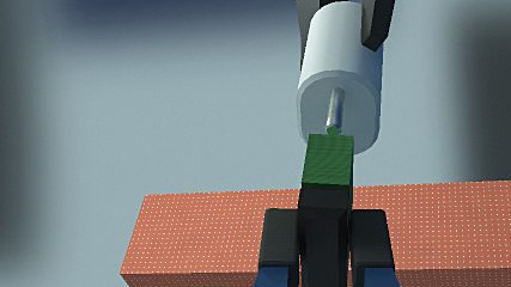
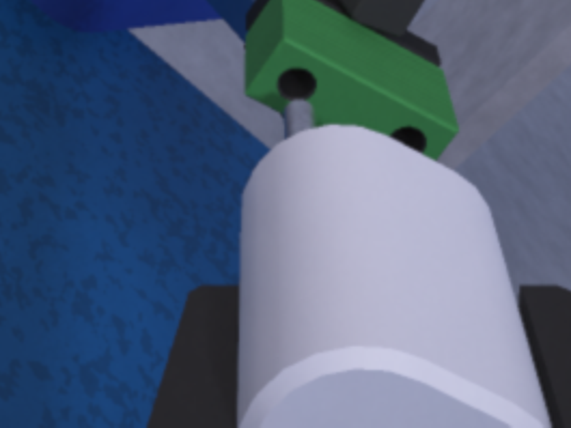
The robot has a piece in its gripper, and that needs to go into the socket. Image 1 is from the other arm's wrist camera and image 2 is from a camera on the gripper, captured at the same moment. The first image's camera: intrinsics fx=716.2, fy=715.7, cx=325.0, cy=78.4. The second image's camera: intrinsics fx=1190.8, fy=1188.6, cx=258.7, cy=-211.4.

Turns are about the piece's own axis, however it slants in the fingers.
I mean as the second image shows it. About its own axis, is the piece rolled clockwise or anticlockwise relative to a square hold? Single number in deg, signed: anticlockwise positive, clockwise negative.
-31
